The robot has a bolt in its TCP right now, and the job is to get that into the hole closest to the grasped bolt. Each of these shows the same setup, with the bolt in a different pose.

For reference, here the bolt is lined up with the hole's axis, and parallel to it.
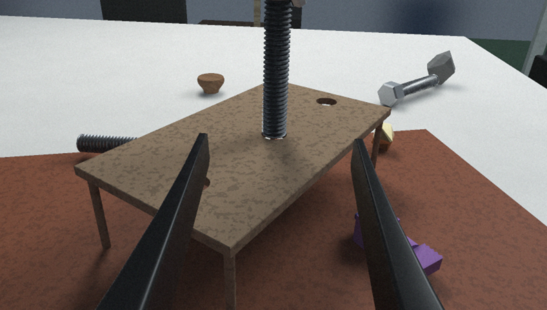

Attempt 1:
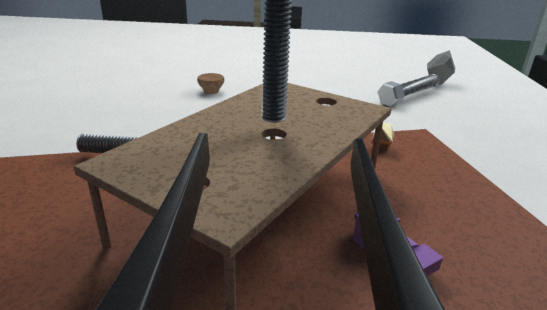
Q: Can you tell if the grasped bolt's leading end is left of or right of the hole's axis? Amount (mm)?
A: left, 0.5 mm

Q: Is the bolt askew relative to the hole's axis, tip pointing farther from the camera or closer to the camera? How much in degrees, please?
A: 0°
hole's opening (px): x=274, y=133
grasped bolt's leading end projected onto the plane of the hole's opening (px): x=273, y=132

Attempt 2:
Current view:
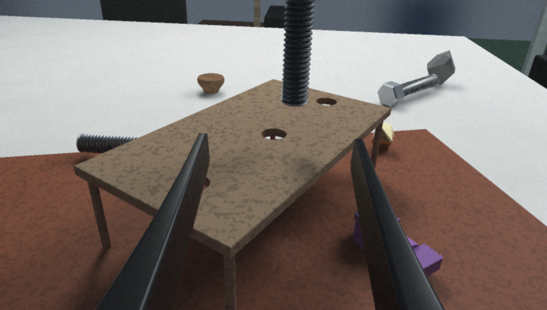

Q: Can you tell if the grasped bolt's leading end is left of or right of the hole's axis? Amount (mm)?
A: right, 11.5 mm

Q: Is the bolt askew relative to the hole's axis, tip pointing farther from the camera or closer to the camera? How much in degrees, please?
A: 0°
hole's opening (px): x=274, y=133
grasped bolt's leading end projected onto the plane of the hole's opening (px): x=292, y=144

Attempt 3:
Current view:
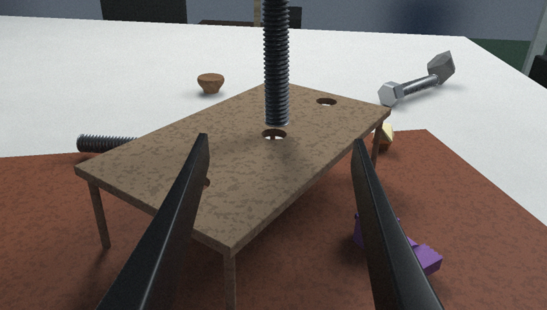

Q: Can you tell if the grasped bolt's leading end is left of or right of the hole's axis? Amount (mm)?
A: right, 1.7 mm

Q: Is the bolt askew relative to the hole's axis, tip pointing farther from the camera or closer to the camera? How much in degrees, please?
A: closer, 3°
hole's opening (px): x=274, y=133
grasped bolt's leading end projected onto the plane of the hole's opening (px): x=276, y=133

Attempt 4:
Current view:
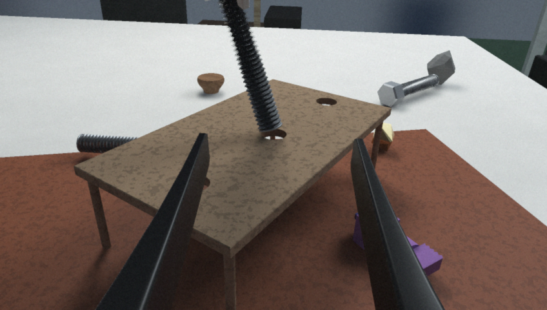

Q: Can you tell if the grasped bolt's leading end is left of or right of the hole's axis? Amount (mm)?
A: left, 2.1 mm

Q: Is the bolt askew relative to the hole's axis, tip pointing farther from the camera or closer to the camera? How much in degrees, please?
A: closer, 10°
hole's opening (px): x=274, y=133
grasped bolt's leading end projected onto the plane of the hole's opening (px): x=270, y=134

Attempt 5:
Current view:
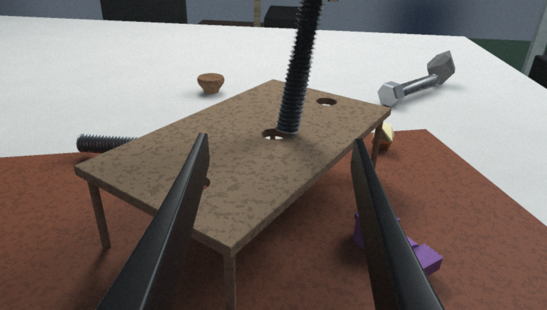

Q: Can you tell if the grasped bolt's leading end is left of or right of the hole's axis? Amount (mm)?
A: right, 8.1 mm

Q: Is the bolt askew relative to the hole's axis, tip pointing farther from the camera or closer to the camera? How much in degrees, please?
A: closer, 11°
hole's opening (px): x=274, y=133
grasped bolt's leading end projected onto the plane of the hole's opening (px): x=286, y=134

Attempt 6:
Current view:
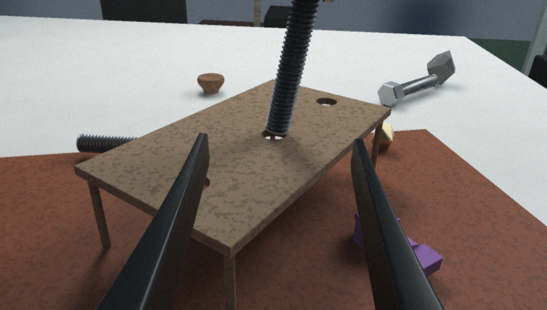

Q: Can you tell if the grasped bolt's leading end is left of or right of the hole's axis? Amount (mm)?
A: right, 1.7 mm

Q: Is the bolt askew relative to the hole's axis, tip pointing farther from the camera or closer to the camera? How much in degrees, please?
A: closer, 1°
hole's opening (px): x=274, y=133
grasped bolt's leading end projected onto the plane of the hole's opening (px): x=276, y=134

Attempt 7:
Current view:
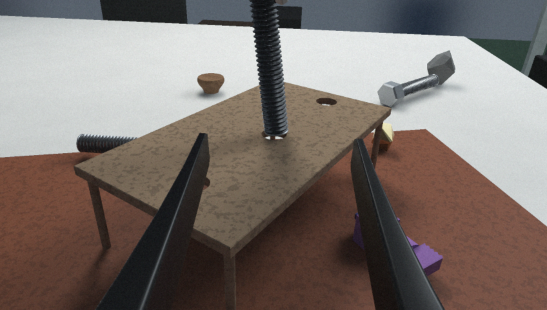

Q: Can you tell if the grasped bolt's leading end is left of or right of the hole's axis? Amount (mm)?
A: right, 1.5 mm

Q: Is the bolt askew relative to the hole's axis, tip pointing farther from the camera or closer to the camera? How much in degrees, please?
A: closer, 2°
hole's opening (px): x=274, y=133
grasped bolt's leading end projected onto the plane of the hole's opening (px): x=276, y=134
